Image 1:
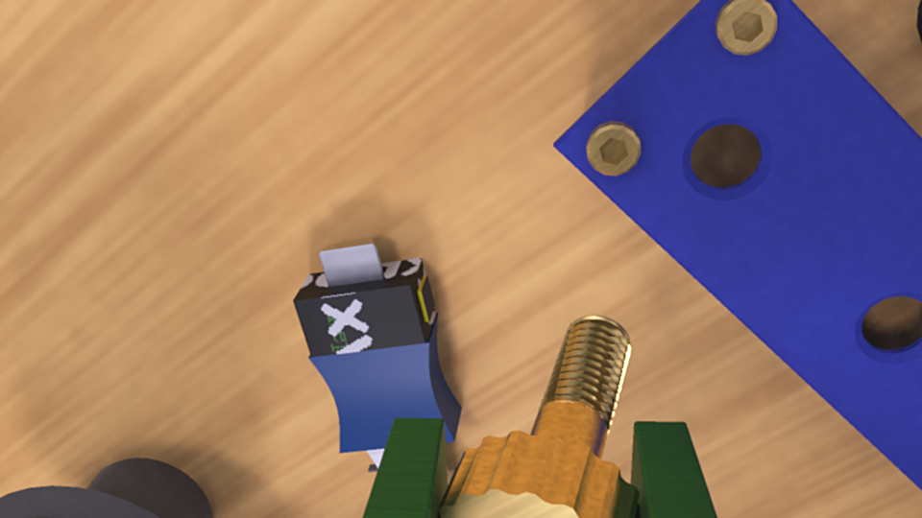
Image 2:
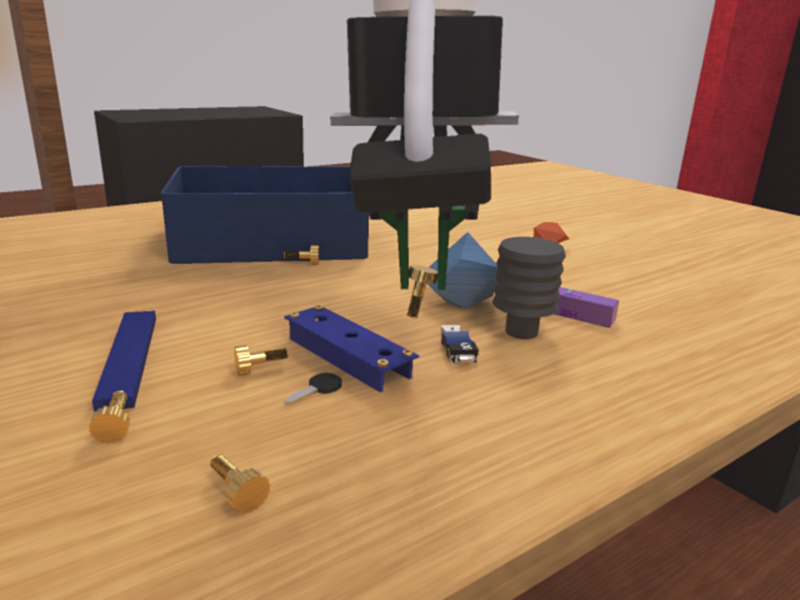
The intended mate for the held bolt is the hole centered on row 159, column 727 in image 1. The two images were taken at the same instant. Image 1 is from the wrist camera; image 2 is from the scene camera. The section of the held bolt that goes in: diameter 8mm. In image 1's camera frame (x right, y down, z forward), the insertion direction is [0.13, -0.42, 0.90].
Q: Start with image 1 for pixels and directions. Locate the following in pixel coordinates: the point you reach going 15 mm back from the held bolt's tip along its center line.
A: [571, 426]
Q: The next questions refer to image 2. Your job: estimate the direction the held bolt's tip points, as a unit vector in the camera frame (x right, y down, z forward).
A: [-0.24, 0.94, 0.23]
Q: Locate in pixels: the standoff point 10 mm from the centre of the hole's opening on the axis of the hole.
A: [385, 338]
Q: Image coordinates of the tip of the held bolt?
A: [411, 316]
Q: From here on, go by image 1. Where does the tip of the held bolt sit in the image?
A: [598, 339]
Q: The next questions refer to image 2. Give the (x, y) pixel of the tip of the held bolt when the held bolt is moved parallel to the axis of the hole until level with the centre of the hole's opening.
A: [410, 342]
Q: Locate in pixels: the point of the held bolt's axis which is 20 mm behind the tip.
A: [419, 288]
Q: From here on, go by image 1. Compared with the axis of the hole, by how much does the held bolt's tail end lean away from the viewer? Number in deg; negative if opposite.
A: 6
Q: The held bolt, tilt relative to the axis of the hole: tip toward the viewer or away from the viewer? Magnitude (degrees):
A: toward, 6°
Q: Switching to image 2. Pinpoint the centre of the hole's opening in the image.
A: [385, 351]
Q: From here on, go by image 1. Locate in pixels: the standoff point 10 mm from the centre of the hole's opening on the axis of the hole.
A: [739, 187]
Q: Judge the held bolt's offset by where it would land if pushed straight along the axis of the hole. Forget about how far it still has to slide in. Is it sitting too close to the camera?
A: No
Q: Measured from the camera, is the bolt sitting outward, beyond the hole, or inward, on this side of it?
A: Outward
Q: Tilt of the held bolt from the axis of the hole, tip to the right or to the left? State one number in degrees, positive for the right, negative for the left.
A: 13
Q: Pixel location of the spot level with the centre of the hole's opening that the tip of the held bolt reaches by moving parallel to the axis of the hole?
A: [596, 271]
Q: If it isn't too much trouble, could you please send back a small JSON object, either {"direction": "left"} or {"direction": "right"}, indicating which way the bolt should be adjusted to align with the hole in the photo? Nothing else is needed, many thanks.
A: {"direction": "right"}
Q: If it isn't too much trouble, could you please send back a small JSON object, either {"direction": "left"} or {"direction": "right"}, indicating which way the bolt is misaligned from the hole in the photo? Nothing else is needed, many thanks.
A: {"direction": "left"}
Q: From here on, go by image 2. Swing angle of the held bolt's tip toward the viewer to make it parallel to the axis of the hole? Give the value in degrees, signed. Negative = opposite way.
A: -9
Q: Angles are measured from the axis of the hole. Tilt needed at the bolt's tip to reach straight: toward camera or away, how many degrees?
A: Away, 9°
